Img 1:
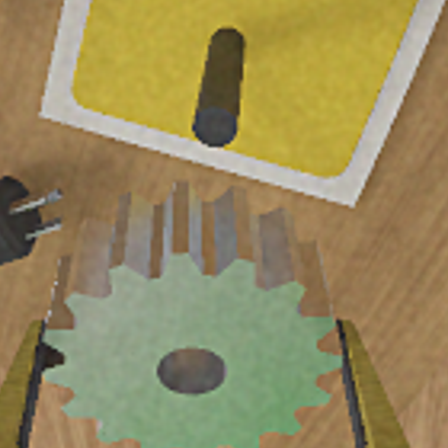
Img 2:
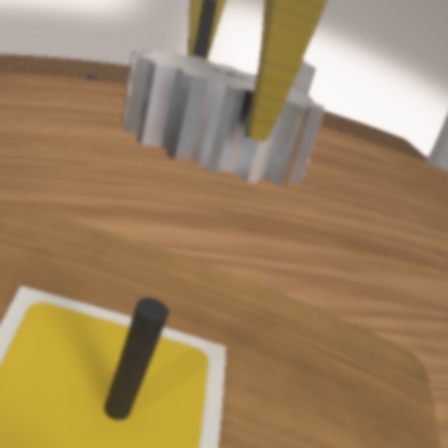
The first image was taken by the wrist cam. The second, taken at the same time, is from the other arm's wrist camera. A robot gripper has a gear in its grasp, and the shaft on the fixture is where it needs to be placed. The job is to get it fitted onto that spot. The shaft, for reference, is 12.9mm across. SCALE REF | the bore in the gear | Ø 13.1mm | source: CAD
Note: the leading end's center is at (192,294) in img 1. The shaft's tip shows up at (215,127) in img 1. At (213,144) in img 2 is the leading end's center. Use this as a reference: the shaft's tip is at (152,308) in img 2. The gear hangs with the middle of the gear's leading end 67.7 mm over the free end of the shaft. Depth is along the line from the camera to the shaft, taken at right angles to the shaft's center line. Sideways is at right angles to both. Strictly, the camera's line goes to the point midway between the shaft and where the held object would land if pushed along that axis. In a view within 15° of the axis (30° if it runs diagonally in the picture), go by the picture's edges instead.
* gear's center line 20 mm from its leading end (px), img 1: (192,362)
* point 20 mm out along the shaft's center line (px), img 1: (209,164)
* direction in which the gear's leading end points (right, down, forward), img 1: [0.00, -0.48, 0.88]
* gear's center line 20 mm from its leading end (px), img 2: (228,82)
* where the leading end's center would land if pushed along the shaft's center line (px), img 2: (161,309)
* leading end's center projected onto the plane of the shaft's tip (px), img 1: (215,138)

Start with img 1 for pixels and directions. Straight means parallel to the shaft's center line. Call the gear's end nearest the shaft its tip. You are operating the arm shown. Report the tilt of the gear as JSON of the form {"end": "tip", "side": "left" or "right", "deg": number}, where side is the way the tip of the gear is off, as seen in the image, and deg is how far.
{"end": "tip", "side": "left", "deg": 6}

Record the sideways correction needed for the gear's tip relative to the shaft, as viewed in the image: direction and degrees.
Right, 6°

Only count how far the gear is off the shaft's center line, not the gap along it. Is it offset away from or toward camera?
Away

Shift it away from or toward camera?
Toward
